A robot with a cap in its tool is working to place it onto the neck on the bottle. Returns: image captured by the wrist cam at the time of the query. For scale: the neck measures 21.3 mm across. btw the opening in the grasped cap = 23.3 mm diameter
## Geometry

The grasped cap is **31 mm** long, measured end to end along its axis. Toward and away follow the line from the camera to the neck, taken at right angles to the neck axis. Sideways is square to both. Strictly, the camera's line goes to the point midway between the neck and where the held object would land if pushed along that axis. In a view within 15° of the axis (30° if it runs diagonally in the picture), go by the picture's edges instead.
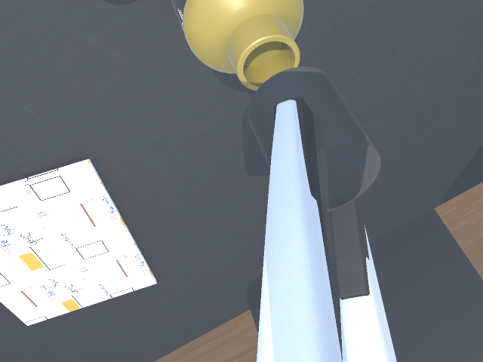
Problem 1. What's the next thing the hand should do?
It's lined up and straight, so guide it straight on.
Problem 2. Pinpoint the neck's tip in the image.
[269, 65]
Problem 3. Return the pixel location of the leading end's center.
[290, 103]
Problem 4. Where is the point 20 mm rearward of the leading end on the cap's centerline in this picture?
[316, 150]
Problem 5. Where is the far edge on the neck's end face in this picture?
[280, 85]
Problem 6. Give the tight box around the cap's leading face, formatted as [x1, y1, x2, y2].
[247, 65, 333, 137]
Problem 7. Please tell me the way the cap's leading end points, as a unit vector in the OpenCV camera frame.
[-0.28, -0.73, 0.63]
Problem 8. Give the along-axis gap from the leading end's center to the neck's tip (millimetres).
19.9
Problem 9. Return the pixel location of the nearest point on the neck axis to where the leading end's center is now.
[290, 104]
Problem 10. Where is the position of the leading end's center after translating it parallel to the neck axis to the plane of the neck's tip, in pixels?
[269, 64]
